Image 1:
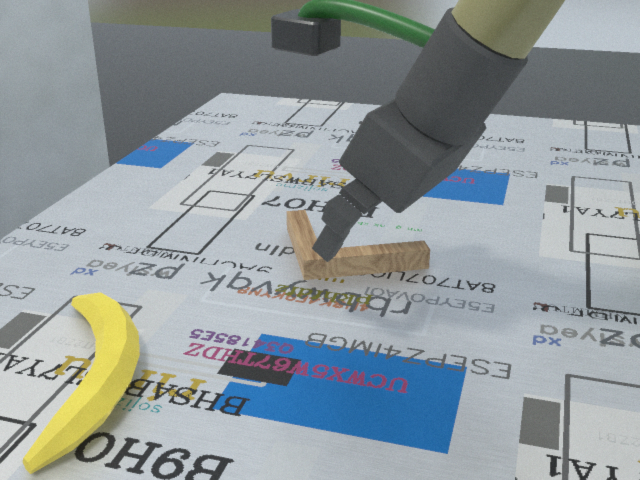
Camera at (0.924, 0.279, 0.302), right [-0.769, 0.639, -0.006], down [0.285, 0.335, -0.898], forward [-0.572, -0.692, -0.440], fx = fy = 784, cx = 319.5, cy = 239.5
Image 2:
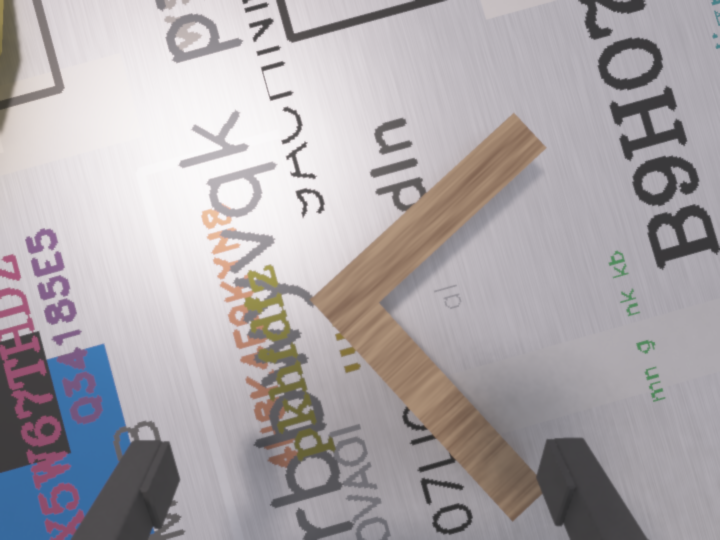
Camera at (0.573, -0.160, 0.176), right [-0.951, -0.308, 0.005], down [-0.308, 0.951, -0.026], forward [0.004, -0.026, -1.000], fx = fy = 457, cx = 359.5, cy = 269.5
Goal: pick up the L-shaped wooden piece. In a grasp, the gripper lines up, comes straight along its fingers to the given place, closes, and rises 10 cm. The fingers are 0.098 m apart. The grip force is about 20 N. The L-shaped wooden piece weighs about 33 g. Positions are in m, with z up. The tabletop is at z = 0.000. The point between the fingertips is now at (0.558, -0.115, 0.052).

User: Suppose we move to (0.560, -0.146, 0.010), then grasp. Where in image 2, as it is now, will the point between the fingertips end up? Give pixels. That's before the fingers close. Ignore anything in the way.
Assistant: (379, 330)

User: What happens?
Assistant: It's held firmly, and lifts cleanly.
